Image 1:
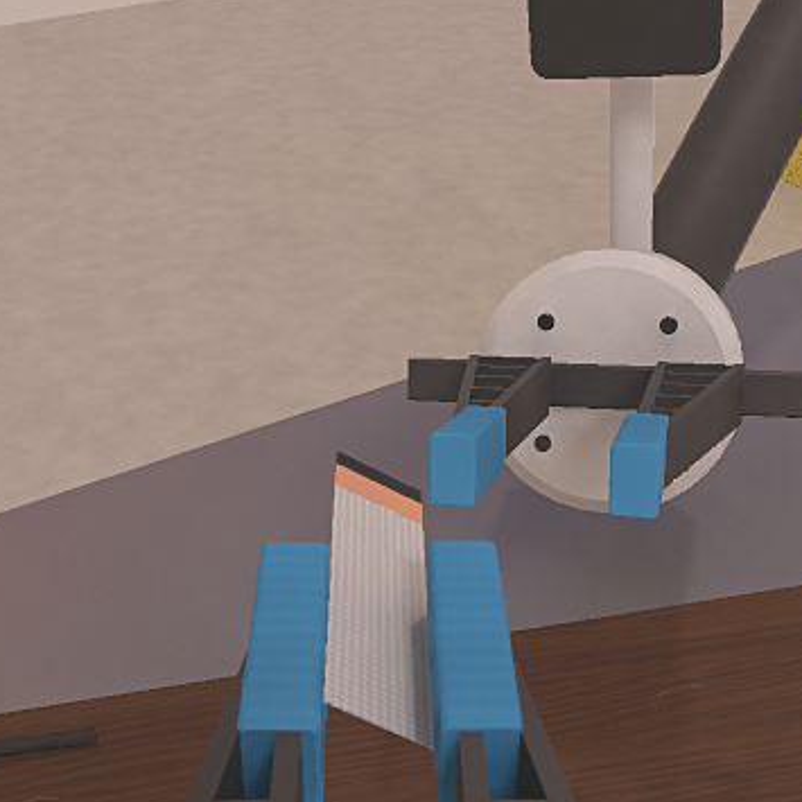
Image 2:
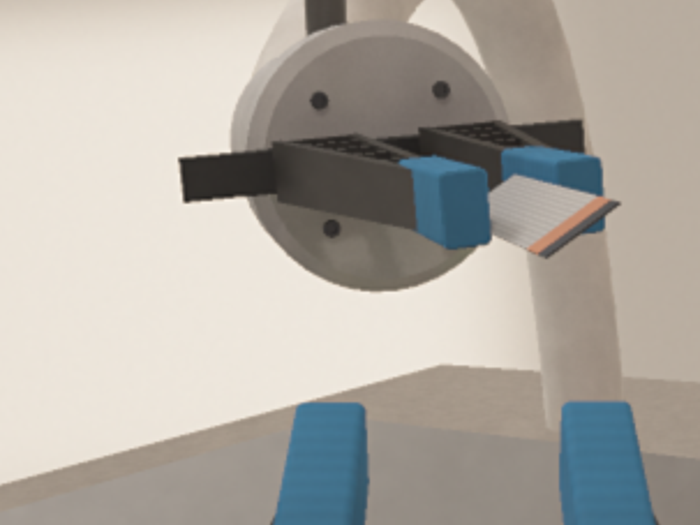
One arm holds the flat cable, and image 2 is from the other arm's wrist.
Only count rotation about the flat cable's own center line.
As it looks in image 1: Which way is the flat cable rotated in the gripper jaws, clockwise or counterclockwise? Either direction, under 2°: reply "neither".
Clockwise

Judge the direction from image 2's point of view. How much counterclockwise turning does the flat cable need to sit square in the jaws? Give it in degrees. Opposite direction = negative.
-30
